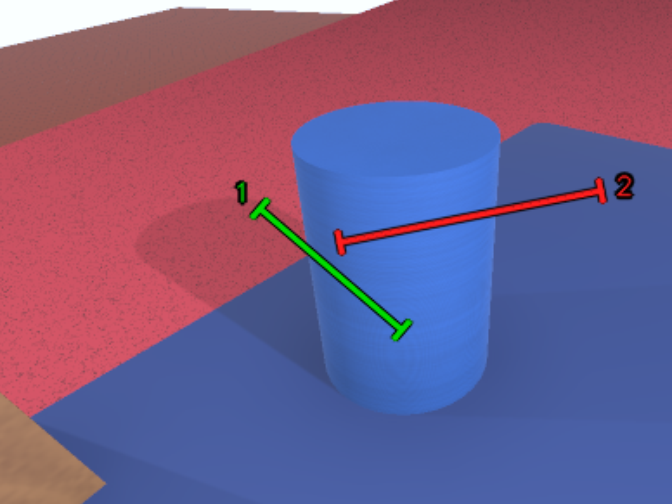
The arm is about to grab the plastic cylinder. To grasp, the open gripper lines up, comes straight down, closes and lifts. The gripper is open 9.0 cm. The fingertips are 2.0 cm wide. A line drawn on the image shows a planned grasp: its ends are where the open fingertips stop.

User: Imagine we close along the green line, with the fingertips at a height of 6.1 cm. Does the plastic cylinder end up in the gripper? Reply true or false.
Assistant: false
